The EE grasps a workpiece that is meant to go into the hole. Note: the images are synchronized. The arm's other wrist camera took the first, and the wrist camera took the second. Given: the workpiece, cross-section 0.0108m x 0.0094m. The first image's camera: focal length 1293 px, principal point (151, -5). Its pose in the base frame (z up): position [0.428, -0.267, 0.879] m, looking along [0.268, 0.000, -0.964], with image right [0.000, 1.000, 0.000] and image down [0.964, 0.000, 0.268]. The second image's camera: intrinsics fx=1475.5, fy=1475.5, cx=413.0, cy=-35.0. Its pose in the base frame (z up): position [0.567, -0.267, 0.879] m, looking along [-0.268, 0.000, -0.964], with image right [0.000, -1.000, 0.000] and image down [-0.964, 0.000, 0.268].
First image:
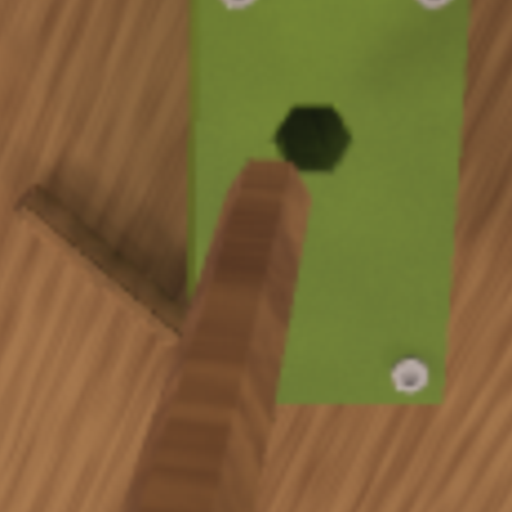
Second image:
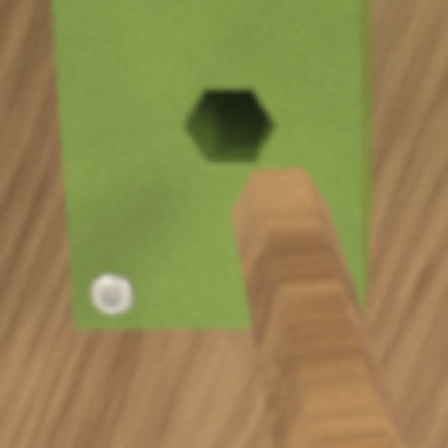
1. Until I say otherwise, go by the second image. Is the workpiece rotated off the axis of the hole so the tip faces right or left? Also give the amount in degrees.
left, 11 deg
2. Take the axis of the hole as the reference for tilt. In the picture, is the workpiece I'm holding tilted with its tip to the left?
Yes
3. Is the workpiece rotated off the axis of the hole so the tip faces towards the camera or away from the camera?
away
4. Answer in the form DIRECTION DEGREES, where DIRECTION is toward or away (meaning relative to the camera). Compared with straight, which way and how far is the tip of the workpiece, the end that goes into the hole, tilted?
away 3
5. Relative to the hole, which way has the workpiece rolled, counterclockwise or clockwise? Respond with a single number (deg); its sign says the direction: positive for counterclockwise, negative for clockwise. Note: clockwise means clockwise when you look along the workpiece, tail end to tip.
0
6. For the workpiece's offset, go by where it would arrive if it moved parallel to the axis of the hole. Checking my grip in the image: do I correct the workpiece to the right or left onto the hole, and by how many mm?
Left, 8.0 mm
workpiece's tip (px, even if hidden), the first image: (269, 192)
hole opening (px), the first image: (312, 140)
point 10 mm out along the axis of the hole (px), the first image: (321, 167)
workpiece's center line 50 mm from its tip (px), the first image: (212, 418)
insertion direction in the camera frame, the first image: [0.00, -0.27, 0.96]
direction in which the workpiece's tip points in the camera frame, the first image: [0.19, -0.27, 0.94]
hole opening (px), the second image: (229, 128)
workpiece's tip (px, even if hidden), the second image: (278, 205)
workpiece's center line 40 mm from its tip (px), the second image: (327, 395)
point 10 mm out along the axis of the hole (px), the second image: (219, 159)
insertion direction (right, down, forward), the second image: [0.00, -0.27, 0.96]
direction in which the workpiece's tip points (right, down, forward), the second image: [-0.19, -0.26, 0.95]
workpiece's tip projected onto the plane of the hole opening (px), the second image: (293, 136)
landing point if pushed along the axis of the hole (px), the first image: (257, 132)
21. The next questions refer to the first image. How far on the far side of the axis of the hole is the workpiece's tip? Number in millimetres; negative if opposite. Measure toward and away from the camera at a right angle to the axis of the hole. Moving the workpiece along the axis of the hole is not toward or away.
-3.2
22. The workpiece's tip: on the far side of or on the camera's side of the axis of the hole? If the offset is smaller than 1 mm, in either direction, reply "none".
camera's side
